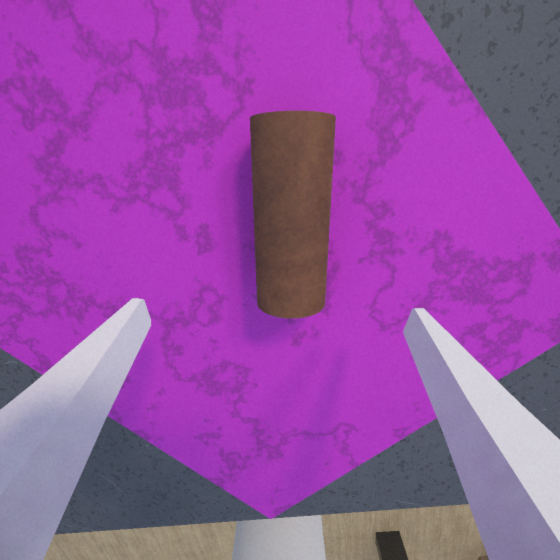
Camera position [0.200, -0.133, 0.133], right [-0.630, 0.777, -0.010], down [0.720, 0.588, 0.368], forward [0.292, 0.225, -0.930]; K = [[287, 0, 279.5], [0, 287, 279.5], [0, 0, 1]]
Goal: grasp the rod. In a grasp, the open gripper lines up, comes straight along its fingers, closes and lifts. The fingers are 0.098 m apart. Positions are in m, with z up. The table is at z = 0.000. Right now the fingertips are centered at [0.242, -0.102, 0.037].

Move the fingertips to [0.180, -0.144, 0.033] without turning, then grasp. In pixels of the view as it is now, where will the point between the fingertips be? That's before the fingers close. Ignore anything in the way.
[299, 82]

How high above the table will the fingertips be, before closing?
0.033 m

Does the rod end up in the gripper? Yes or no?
No
